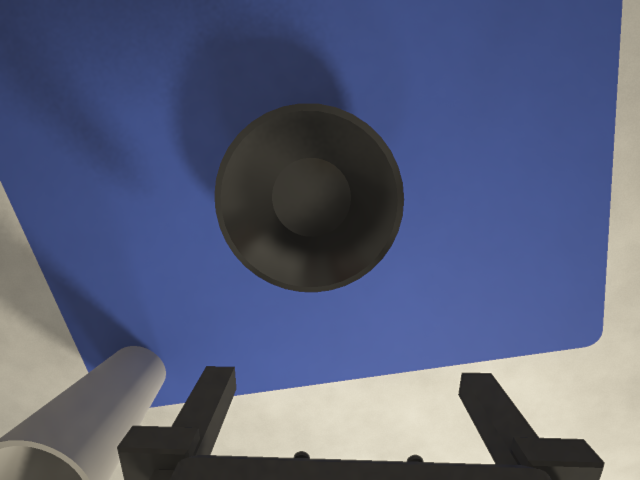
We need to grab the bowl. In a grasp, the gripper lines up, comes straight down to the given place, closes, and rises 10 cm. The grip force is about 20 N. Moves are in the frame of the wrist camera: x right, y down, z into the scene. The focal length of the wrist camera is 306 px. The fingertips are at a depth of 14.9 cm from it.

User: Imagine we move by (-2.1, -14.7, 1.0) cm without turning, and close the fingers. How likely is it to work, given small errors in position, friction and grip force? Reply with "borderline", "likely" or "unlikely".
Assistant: unlikely

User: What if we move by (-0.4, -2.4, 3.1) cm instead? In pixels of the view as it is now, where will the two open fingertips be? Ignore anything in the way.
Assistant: (244, 311) and (428, 315)

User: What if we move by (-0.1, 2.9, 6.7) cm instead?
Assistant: (260, 374) and (413, 378)

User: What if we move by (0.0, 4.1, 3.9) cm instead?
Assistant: (253, 413) and (429, 418)

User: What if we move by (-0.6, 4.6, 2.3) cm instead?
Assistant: (236, 439) and (428, 444)
